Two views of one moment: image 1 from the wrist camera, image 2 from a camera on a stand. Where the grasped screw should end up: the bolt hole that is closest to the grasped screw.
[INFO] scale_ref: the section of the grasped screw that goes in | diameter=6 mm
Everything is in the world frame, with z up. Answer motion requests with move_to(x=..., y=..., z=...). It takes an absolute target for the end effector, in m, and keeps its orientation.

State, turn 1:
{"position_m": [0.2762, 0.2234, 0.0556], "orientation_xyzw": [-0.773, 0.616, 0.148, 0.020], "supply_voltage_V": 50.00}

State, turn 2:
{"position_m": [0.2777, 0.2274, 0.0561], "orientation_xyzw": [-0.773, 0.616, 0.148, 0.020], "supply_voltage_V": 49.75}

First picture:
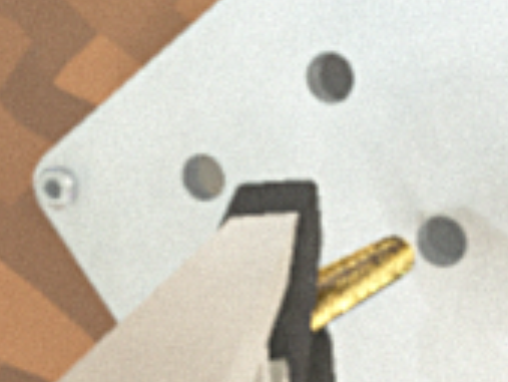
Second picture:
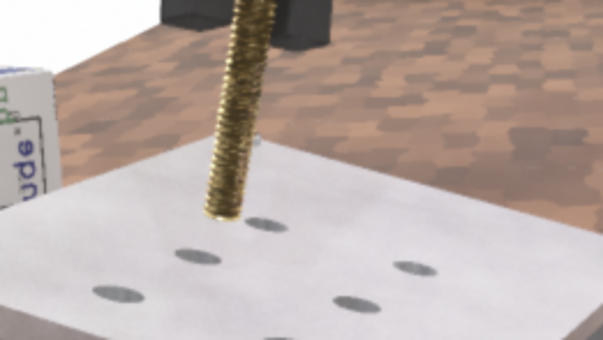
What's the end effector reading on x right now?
0.2777 m
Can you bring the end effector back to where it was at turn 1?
move_to(x=0.2762, y=0.2234, z=0.0556)
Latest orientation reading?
[-0.773, 0.616, 0.148, 0.020]
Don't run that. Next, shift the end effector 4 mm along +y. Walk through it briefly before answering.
Now at [0.2777, 0.2274, 0.0561]
Move by [0.0000, 0.0040, 0.0000]
x: 0.2777 + 0.0000 = 0.2777
y: 0.2274 + 0.0040 = 0.2314
z: 0.0561 + 0.0000 = 0.0561
Answer: move_to(x=0.2777, y=0.2314, z=0.0561)
